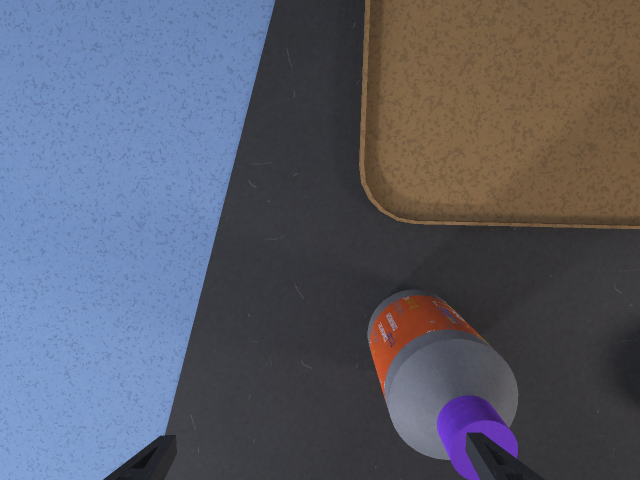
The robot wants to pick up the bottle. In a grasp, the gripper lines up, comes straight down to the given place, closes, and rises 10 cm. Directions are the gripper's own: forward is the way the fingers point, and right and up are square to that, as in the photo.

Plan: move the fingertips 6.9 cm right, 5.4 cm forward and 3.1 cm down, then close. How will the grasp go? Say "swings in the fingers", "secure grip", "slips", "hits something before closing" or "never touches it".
secure grip

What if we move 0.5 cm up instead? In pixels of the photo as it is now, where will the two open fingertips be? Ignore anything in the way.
(175, 430) and (466, 427)

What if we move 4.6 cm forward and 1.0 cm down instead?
(213, 398) and (428, 396)

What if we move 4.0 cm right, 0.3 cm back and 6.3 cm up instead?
(295, 253) and (613, 251)

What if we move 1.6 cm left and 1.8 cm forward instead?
(148, 413) and (404, 411)

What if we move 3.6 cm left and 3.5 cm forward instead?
(116, 391) and (347, 389)

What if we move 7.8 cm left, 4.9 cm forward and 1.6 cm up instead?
(31, 341) and (248, 339)

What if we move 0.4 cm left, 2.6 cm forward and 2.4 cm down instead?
(192, 457) and (430, 455)
